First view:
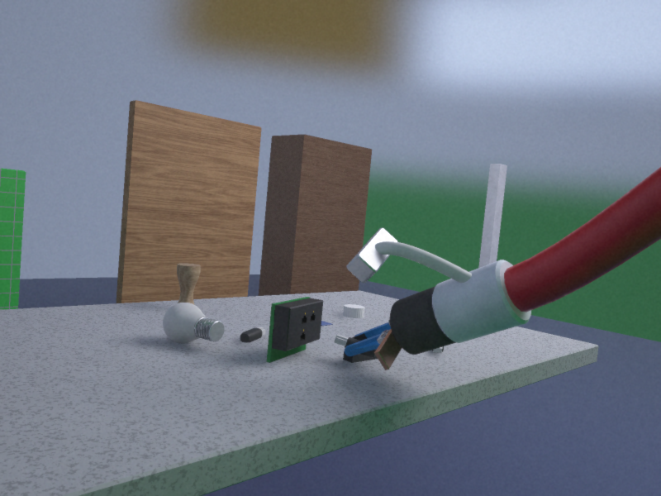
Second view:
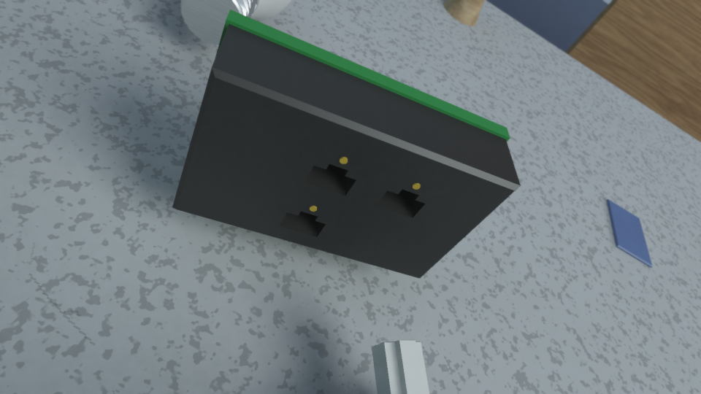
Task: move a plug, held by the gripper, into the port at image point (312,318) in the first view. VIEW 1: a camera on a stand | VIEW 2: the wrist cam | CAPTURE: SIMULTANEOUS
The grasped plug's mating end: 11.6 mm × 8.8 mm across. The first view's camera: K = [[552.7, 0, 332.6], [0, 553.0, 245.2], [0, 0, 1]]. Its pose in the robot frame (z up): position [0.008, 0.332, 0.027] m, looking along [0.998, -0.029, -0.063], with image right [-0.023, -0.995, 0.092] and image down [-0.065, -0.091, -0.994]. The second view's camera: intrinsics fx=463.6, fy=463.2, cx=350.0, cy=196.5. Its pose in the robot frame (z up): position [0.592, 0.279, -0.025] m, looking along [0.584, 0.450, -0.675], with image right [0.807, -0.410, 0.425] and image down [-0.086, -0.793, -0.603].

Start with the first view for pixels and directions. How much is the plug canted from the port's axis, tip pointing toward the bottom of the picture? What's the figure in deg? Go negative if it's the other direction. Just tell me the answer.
-7
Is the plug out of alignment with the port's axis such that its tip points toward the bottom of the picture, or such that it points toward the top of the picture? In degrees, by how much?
Up, 7 degrees
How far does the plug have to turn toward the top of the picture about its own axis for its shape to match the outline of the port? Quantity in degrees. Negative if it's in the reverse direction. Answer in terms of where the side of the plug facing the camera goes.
-1
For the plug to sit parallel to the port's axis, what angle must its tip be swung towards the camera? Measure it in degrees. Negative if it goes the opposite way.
-15
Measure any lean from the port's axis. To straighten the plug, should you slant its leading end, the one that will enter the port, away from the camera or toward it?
away
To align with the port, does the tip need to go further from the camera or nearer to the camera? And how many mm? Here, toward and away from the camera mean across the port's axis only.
Nearer, 14 mm
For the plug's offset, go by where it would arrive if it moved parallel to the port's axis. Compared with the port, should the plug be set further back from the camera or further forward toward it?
Further forward
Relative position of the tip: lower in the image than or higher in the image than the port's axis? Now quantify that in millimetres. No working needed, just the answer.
Lower, 19 mm
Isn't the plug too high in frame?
No
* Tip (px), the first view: (335, 338)
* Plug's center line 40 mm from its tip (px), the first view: (366, 349)
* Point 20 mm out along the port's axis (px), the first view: (327, 321)
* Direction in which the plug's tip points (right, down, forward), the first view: [-0.93, -0.28, 0.22]
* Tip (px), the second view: (396, 343)
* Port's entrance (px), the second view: (400, 204)
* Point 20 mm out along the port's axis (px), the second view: (404, 266)
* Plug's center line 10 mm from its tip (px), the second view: (401, 383)
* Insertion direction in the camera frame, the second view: [0.02, -0.74, 0.67]
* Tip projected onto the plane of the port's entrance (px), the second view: (391, 255)
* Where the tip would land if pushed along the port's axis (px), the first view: (314, 334)
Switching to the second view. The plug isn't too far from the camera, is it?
Yes, it is.
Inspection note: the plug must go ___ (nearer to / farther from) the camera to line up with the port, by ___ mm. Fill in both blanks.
Nearer to, 24 mm
